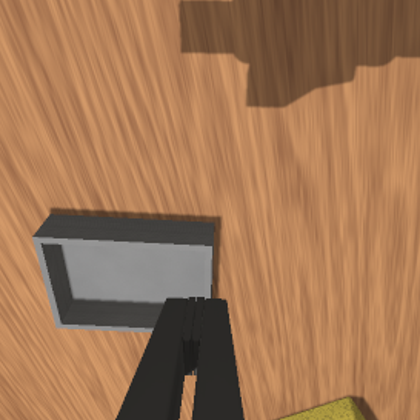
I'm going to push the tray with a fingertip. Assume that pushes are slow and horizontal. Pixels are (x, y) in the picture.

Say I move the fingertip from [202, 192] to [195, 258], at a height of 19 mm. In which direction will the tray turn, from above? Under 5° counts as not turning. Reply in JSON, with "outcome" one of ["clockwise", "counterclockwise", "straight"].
{"outcome": "clockwise"}
